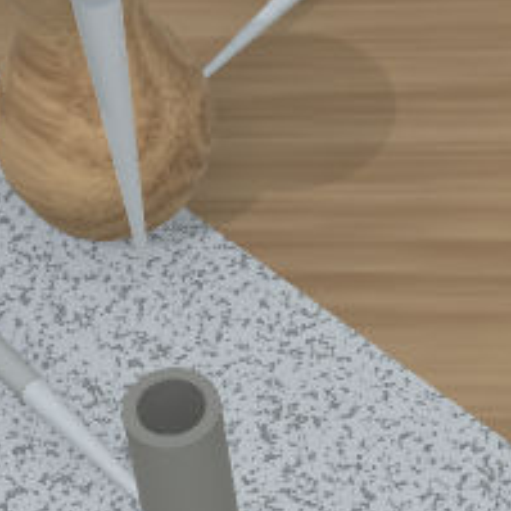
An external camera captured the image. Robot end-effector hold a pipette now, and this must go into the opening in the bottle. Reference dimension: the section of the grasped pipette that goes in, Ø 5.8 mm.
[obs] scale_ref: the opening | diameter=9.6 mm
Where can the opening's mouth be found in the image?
[171, 407]
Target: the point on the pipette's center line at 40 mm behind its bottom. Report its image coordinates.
[105, 51]
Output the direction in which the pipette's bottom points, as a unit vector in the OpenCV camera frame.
[0.04, 0.62, 0.79]
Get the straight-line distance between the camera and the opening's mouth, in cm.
37.6 cm
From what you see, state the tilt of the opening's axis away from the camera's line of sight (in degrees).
36.8°
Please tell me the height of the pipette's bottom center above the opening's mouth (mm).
28.1 mm
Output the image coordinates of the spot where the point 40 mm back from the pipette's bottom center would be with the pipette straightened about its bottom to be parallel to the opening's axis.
[104, 46]
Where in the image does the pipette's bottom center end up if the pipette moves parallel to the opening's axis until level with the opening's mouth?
[168, 391]
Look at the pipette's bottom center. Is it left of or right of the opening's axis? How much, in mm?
0.0 mm
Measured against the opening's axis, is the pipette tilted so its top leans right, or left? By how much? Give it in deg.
Right, 0.1°
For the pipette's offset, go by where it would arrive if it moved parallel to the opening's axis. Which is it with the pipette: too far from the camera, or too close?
Too far from the camera, 2.8 mm.
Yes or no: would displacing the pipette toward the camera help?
Yes
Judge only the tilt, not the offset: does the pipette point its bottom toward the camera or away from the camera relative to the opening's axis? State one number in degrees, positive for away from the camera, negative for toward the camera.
1.2
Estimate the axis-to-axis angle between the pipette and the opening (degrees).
1.2°
